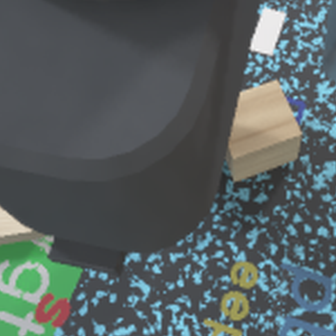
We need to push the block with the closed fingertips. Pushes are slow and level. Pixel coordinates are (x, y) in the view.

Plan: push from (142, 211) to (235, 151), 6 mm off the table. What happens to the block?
It slides along with almost no turn.
